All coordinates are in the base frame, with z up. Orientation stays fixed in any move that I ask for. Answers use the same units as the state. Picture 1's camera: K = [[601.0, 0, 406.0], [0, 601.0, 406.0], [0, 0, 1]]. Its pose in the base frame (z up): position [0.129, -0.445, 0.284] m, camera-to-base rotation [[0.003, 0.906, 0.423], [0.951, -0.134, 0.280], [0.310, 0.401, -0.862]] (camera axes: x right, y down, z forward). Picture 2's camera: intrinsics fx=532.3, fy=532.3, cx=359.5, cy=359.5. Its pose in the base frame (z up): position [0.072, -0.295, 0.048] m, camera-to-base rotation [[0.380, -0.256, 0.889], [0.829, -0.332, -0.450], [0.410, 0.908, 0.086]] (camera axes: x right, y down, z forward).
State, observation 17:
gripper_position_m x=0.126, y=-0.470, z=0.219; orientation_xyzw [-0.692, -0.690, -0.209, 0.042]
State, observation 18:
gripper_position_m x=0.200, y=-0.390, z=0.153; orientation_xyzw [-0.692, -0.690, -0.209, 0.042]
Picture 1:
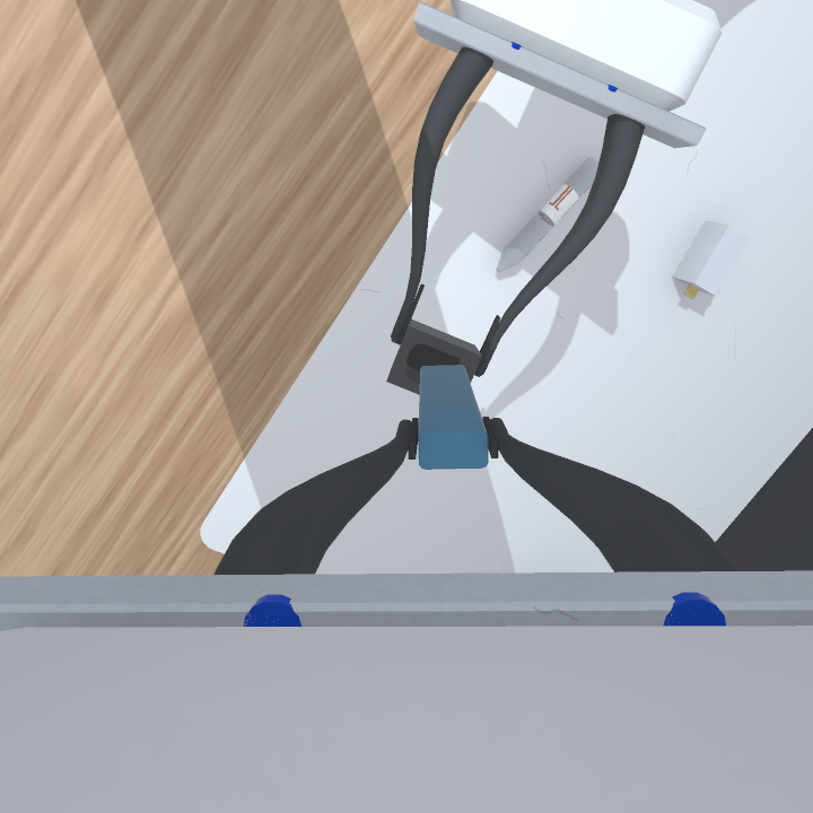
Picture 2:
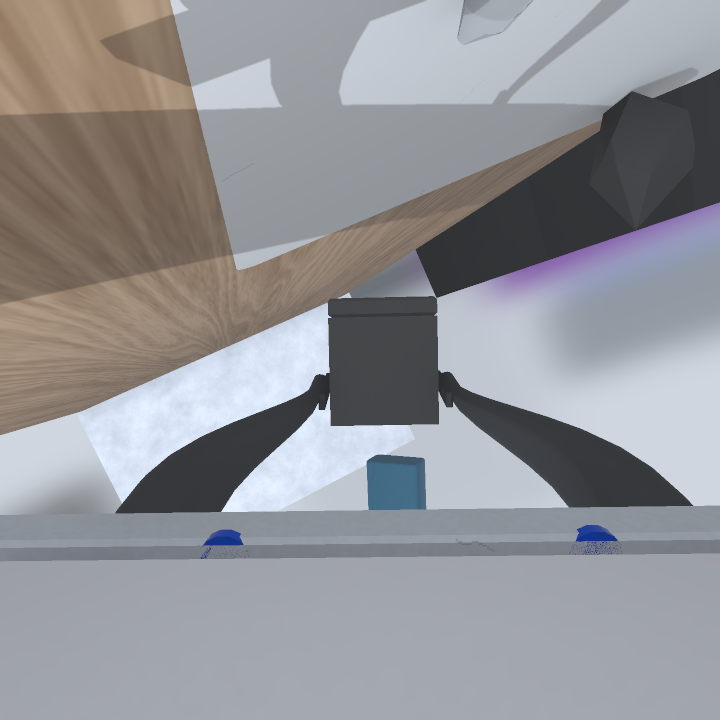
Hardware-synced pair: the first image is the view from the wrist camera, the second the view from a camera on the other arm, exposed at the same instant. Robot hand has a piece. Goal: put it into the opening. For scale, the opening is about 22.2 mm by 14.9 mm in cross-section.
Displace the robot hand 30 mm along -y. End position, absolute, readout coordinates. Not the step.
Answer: x=0.200, y=-0.420, z=0.153
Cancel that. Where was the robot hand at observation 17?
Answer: x=0.126, y=-0.470, z=0.219
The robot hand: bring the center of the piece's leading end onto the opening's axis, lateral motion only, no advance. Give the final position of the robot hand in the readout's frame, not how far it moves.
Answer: x=0.199, y=-0.393, z=0.152
